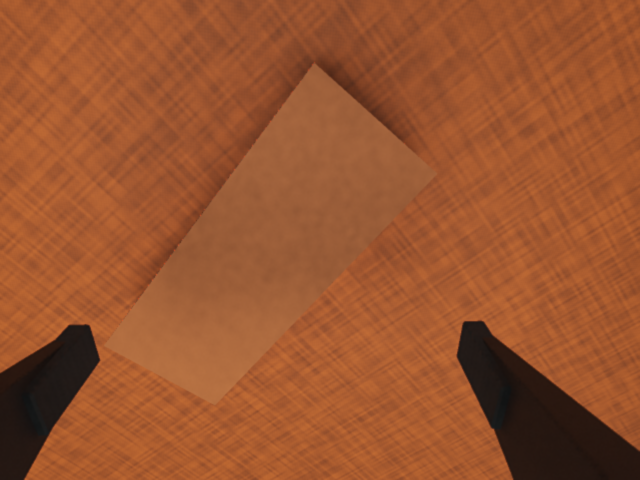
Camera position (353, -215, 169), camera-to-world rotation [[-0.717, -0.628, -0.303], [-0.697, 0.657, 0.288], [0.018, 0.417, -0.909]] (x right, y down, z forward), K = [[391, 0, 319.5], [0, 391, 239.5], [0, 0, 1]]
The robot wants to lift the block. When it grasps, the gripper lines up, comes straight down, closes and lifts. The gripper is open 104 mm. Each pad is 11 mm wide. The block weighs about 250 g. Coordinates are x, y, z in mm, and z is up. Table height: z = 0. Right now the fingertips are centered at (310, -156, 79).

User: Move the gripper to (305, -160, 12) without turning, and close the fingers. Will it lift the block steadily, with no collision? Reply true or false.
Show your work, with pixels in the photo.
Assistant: Open fingertips: (186, 242) and (421, 241)
Their height above the table: 12 mm
Way in: a finger hits the block at (157, 281).
Answer: false
